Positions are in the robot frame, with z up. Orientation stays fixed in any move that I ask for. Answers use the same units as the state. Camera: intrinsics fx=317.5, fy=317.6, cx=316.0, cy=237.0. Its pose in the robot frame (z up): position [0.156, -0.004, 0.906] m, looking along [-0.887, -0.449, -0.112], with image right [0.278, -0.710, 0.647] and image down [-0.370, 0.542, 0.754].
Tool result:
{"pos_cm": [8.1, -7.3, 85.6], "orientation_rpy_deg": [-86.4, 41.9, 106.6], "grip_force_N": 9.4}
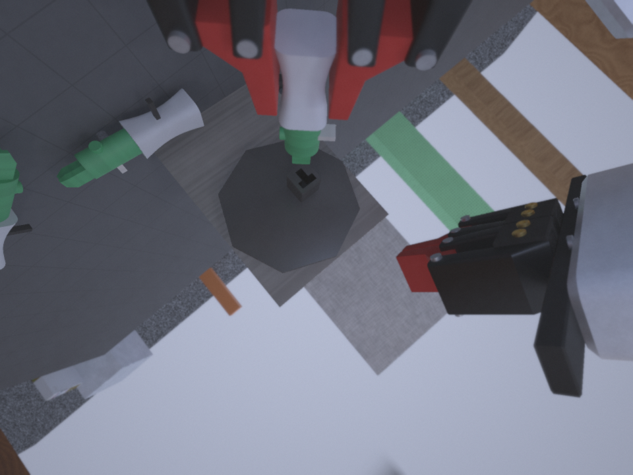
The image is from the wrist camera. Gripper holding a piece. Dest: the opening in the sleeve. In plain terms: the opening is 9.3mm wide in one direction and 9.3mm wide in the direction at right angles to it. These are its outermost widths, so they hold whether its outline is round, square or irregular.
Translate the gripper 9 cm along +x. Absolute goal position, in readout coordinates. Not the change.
[17.1, -7.3, 85.6]
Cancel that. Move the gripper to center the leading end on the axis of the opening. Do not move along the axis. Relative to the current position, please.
[0.0, 0.0, 0.3]
